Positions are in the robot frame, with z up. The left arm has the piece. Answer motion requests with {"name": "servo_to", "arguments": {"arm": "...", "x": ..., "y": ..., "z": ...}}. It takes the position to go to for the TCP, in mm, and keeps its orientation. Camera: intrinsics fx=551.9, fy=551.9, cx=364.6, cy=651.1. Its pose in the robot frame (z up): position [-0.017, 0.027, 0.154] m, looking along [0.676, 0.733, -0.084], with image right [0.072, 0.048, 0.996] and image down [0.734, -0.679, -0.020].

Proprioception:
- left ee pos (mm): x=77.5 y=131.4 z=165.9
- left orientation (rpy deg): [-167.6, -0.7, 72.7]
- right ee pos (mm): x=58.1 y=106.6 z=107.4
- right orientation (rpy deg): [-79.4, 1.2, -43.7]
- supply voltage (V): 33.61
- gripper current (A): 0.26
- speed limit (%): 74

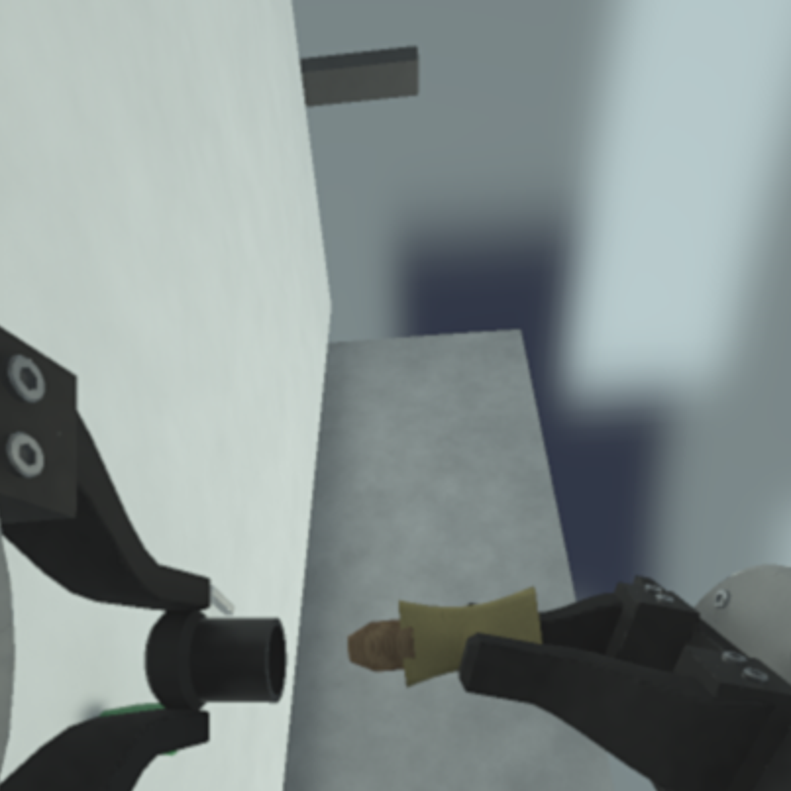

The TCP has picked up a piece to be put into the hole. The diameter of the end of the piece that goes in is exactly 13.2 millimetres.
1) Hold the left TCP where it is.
{"name": "servo_to", "arguments": {"arm": "left", "x": 77.5, "y": 131.4, "z": 165.9}}
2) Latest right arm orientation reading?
[-79.4, 1.2, -43.7]
